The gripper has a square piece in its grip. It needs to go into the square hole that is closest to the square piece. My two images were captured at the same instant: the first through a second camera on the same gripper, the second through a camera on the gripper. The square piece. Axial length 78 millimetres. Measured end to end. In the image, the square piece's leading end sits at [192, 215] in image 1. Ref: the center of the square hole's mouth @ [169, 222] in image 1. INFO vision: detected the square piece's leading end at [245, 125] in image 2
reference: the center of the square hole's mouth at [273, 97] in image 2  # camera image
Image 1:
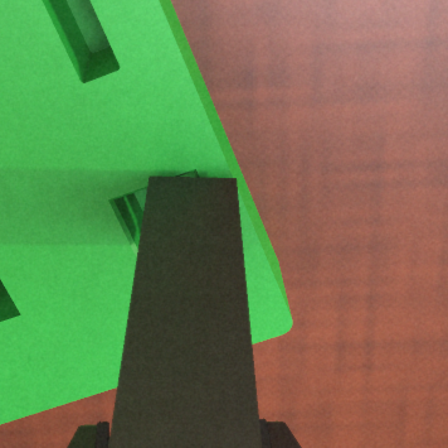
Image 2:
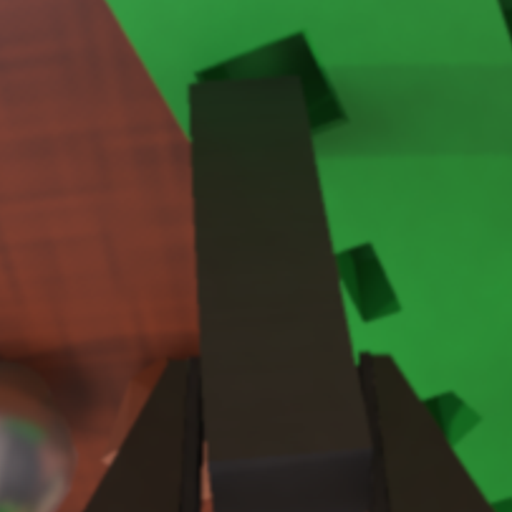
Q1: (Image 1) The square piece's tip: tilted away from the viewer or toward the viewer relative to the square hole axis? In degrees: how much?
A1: away, 1 deg
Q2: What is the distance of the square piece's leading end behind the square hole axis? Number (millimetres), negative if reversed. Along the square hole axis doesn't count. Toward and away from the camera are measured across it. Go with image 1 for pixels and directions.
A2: -3.4
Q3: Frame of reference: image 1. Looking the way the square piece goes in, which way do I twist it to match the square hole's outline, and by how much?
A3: Counterclockwise, 22°
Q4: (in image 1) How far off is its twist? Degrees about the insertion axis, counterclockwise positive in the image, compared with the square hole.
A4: -22
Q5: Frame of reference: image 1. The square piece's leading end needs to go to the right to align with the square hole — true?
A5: no
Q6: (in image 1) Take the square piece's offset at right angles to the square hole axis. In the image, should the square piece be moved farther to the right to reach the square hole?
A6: No
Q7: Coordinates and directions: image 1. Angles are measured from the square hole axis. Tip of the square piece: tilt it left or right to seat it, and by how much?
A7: Left by 3°
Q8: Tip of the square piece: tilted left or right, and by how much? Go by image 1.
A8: Right by 3°
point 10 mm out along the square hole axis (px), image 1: [169, 249]
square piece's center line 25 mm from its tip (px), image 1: [190, 287]
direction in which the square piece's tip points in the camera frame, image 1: [0.05, -0.33, 0.94]
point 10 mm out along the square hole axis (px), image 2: [275, 129]
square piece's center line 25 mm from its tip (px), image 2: [256, 216]
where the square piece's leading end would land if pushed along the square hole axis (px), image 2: [245, 116]
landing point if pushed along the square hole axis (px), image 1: [191, 208]
